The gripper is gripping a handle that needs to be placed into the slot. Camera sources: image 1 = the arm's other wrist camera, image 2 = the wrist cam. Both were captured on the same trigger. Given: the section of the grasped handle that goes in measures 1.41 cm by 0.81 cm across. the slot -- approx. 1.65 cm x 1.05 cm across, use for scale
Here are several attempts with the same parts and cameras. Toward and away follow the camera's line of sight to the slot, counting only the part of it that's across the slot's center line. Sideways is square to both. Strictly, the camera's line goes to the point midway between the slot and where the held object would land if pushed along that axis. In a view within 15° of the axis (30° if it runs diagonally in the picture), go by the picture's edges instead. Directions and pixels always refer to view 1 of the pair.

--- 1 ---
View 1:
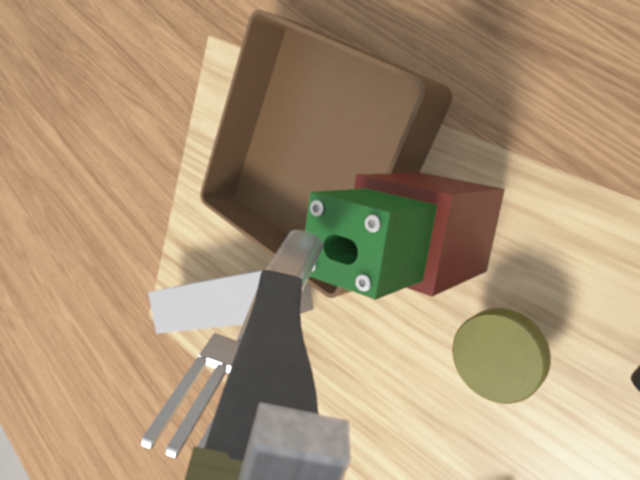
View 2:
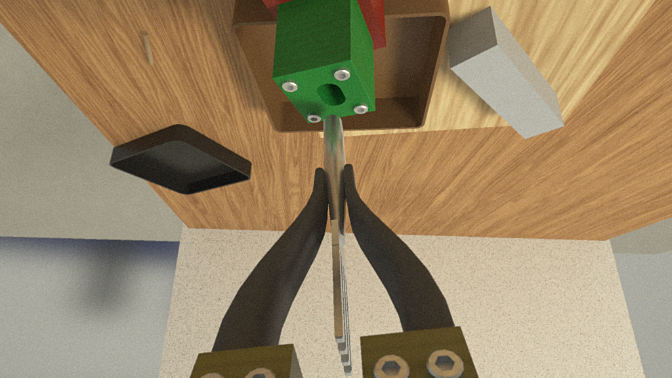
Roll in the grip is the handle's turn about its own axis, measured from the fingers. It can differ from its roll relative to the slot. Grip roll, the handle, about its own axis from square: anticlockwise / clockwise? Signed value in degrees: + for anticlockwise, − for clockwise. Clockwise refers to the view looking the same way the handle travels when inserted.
0.0
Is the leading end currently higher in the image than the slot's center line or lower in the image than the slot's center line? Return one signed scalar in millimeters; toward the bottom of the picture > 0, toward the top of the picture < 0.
-7
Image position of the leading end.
(307, 237)
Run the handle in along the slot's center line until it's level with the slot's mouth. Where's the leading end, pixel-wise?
(320, 235)

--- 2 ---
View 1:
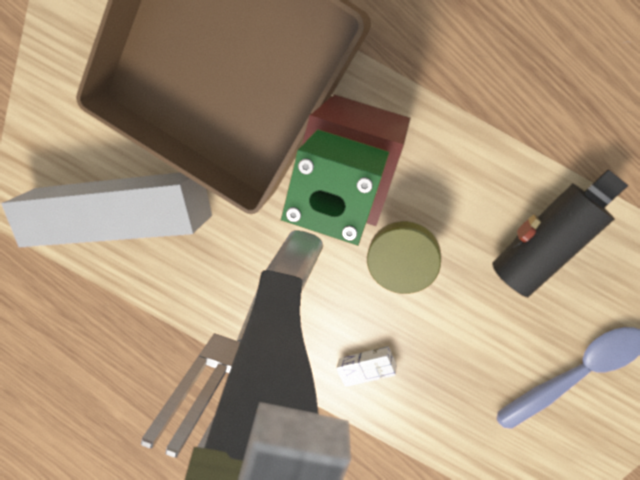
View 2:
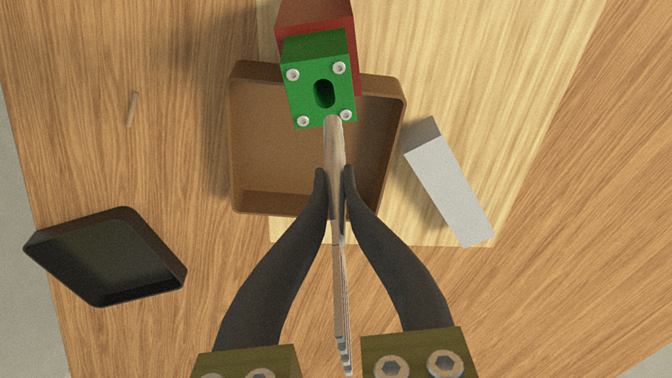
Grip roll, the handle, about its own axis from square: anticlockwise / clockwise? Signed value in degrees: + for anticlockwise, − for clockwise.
0.0
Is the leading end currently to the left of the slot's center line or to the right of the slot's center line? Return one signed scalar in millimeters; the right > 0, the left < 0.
0
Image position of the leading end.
(307, 237)
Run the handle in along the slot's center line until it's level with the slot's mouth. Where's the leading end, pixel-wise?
(323, 210)

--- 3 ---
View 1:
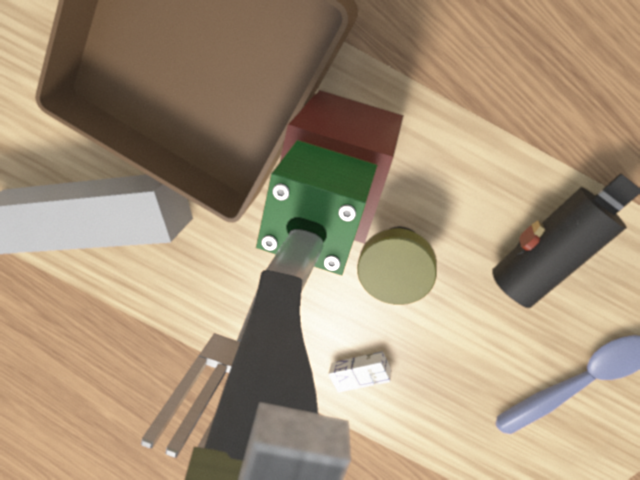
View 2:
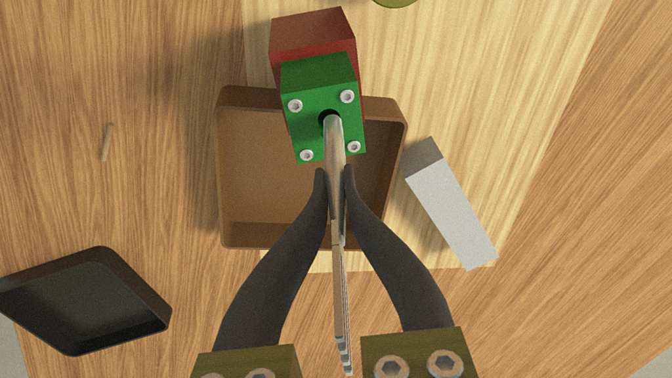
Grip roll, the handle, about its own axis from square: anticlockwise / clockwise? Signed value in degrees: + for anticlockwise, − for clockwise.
0.0
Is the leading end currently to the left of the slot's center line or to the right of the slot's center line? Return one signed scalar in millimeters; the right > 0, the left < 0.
+2
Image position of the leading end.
(307, 237)
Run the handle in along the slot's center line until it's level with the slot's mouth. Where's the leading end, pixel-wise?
(308, 235)
